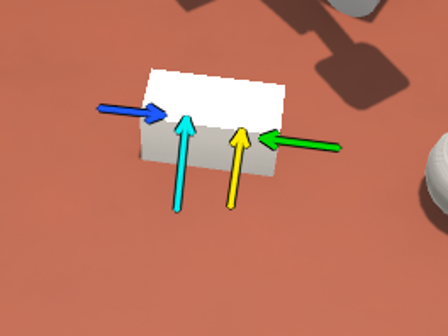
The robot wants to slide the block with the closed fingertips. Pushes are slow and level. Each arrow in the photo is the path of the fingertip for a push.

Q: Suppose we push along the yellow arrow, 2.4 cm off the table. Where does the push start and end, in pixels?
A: From (230, 206) to (241, 131)

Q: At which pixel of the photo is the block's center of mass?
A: (212, 123)

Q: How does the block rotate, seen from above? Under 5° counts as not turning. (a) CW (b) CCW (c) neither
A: b
